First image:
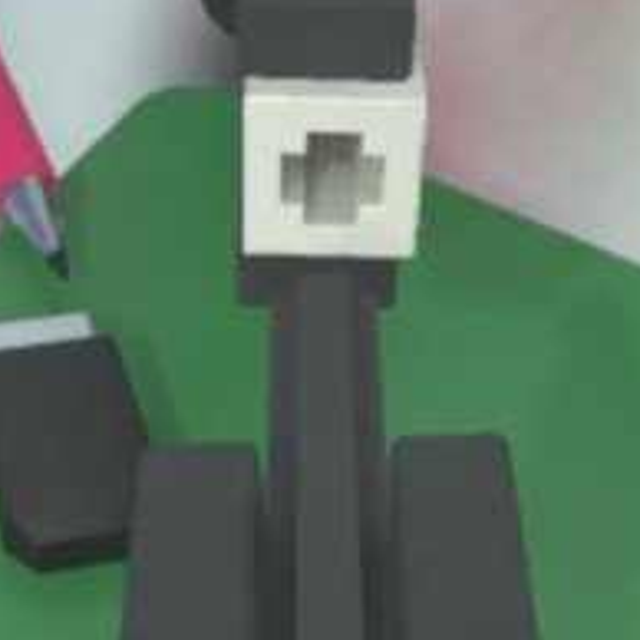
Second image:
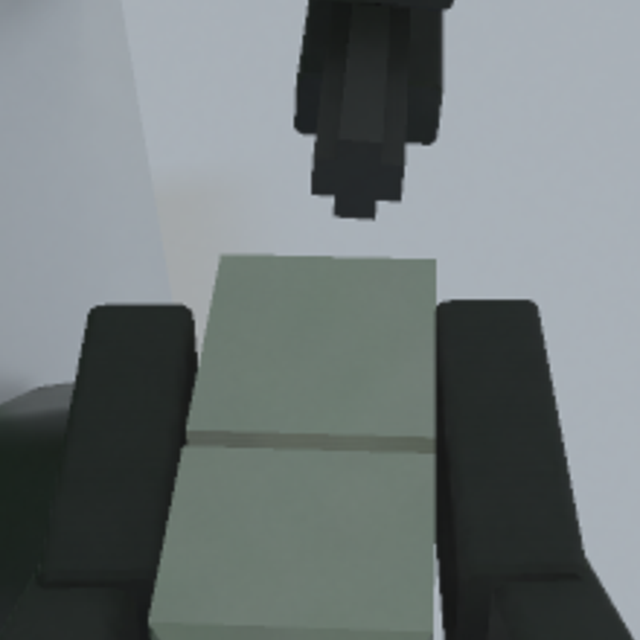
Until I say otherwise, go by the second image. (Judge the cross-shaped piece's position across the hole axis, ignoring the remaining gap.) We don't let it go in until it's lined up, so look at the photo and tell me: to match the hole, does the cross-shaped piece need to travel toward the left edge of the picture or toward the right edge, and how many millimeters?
Toward the left edge, 1.4 mm

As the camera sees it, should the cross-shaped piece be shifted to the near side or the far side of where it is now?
the near side

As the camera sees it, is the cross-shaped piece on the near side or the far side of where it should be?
the far side

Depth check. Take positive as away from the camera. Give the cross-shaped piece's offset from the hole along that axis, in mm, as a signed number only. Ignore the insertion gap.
+1.2
